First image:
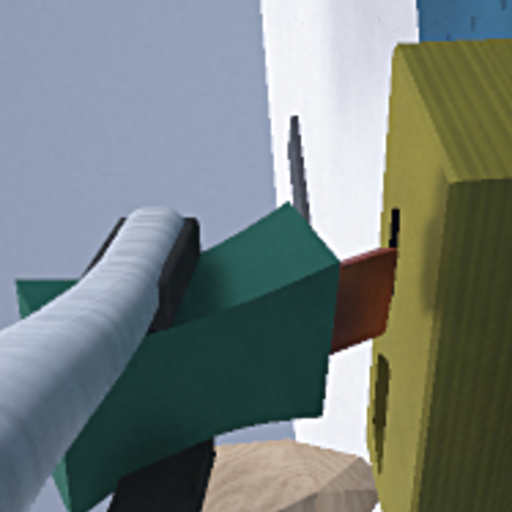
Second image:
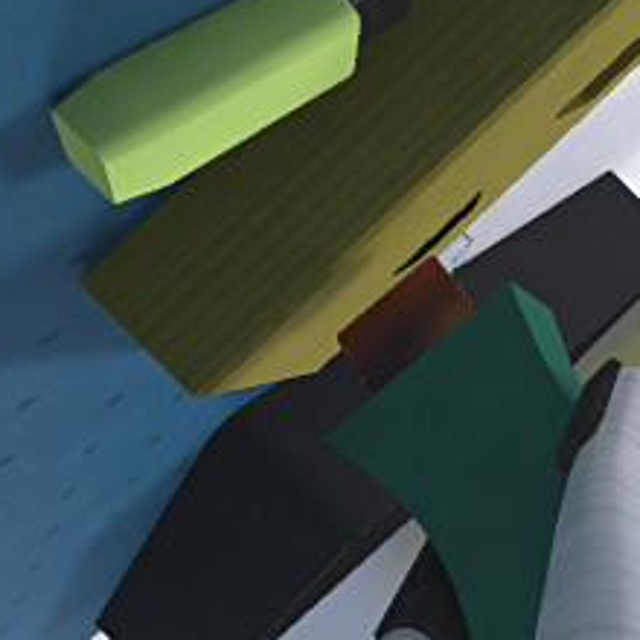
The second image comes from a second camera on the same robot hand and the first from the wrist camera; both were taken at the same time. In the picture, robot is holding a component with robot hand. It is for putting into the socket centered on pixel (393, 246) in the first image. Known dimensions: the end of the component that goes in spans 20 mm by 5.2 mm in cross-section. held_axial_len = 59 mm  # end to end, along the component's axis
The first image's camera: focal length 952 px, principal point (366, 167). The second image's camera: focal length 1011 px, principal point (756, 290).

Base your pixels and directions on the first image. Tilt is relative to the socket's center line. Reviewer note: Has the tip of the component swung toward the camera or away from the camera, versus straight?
The tip has swung 19° away from the camera.
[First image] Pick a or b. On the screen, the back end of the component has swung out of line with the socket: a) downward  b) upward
a
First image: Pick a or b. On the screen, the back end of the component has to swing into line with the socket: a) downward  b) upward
b
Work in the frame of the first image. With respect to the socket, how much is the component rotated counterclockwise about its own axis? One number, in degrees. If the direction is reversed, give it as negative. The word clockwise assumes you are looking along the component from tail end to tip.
-1
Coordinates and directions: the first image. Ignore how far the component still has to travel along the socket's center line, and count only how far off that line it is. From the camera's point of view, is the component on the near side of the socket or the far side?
The near side.
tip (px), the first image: (384, 283)
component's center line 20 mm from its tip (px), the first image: (283, 320)
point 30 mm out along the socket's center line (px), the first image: (241, 258)
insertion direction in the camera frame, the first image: [0.98, -0.06, 0.17]
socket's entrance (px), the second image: (441, 233)
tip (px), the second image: (391, 299)
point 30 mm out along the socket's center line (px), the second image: (559, 353)
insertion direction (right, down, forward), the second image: [-0.69, -0.72, -0.04]
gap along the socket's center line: 6.6 mm
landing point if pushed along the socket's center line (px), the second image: (362, 269)
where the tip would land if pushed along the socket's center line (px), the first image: (421, 280)
